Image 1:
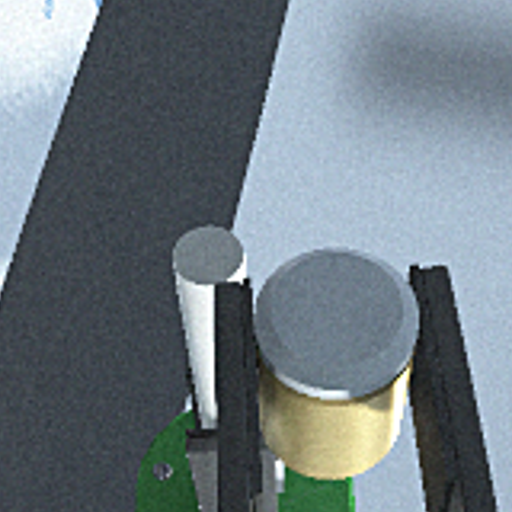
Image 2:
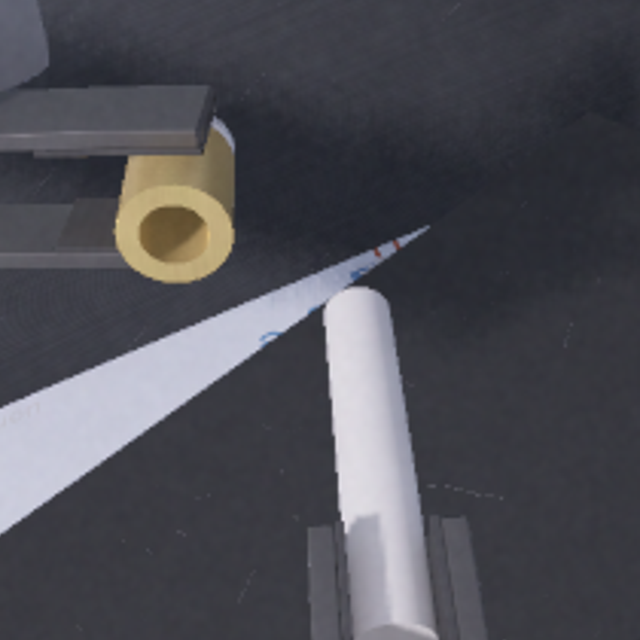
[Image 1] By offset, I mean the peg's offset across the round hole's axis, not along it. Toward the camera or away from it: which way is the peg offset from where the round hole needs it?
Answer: Away
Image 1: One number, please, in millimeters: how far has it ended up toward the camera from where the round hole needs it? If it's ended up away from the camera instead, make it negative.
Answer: -28.3 mm
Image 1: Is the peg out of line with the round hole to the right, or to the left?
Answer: left
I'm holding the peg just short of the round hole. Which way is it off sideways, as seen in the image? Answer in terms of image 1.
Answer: Left.
